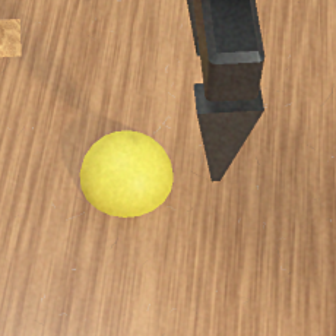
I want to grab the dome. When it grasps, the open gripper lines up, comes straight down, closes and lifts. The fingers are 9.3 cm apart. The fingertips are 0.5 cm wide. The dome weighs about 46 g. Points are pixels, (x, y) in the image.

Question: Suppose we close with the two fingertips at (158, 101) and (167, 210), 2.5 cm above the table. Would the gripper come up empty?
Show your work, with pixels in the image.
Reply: Way in: clear.
Between the pads: nothing. They close 0.1 cm short of it.
Answer: Yes
